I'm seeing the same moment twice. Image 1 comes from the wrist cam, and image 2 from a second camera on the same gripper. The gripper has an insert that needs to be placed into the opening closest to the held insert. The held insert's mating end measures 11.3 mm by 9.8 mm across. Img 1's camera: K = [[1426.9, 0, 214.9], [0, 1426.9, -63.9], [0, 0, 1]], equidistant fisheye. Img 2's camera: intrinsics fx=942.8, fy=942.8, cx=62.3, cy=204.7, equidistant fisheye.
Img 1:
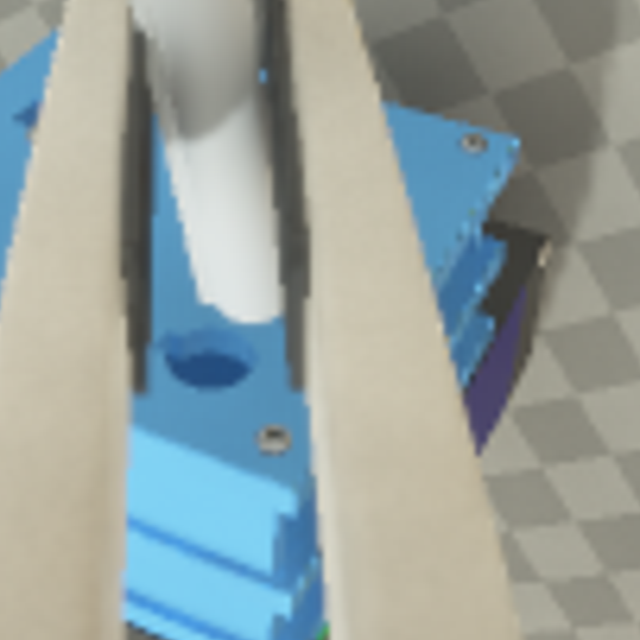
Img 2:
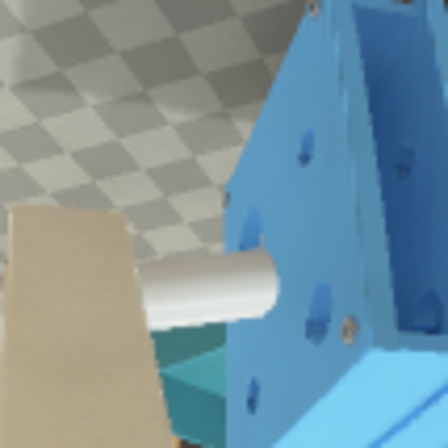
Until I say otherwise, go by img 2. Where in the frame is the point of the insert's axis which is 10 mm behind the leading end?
(209, 285)
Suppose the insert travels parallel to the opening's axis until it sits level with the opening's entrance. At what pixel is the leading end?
(328, 285)
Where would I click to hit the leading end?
(267, 278)
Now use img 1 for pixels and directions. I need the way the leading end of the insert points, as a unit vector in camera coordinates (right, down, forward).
[0.14, 0.79, 0.60]
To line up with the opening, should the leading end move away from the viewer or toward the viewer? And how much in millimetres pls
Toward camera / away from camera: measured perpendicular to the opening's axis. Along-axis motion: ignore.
0 mm
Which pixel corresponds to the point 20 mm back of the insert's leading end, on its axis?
(234, 179)
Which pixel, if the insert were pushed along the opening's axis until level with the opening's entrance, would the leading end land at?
(255, 355)
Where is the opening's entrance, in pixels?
(210, 357)
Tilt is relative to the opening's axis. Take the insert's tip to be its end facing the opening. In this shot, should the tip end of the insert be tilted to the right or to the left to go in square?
It should be tilted to the left.
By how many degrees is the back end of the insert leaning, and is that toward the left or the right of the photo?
7°, toward the left.
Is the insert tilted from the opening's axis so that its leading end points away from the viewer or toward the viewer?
away
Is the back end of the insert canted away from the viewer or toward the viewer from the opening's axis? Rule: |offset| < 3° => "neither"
toward
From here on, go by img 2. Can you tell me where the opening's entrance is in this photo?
(320, 312)
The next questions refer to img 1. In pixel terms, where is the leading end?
(255, 291)
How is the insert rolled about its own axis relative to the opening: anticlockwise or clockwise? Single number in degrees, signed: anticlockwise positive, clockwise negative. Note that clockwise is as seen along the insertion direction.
29
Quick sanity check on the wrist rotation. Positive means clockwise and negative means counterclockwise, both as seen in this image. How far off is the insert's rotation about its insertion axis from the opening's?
-29°
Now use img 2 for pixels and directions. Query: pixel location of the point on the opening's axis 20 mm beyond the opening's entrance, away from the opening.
(204, 301)
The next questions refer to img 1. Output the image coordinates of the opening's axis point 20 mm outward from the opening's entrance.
(209, 232)
